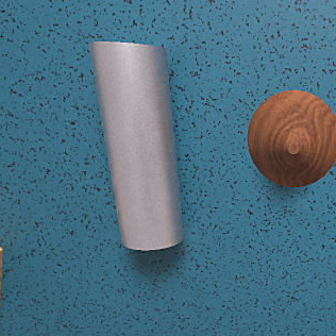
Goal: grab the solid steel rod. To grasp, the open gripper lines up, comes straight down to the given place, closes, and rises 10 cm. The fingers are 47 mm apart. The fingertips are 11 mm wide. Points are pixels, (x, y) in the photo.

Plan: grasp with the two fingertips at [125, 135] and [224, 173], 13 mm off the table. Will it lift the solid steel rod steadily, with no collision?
No.
